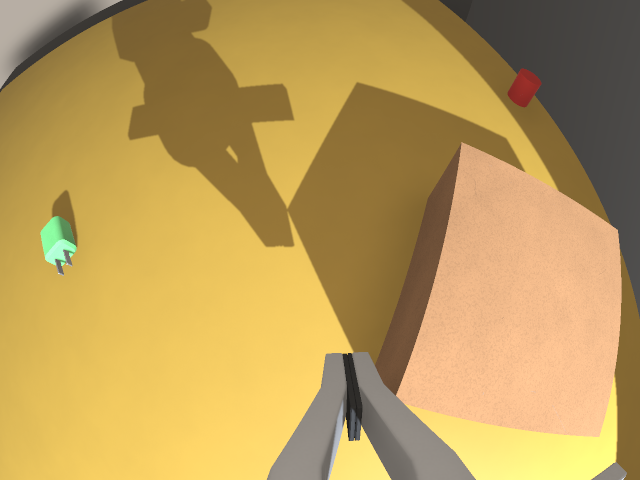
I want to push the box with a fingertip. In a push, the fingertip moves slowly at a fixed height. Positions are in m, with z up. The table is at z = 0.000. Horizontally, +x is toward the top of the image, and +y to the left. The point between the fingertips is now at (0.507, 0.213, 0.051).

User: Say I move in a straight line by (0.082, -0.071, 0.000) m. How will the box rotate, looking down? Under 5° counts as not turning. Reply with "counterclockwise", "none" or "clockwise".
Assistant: clockwise
